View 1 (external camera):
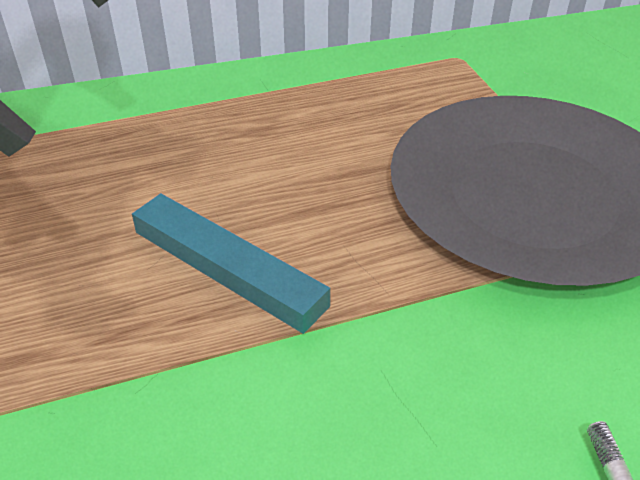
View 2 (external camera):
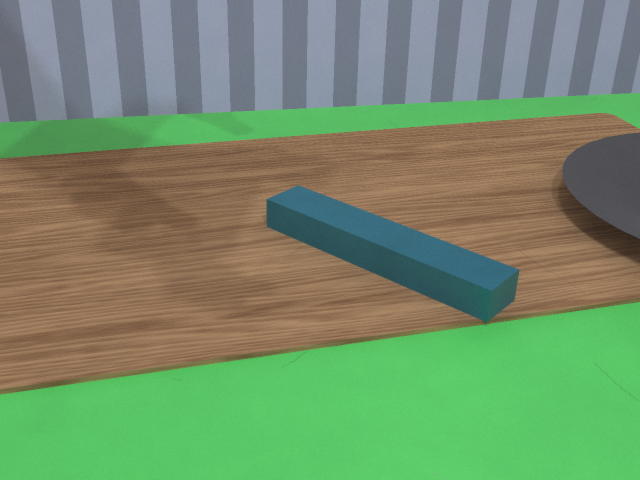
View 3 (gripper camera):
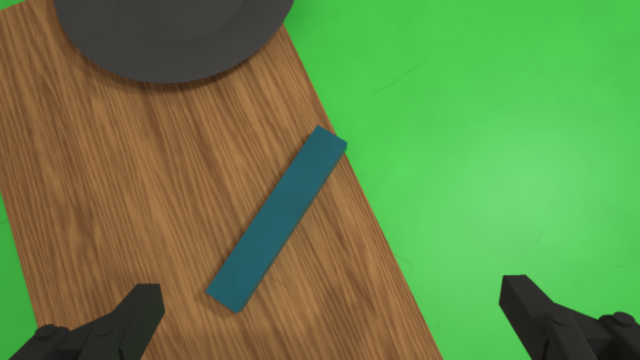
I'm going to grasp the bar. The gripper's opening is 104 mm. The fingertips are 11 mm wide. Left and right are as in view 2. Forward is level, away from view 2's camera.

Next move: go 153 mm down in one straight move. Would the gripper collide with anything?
Yes.
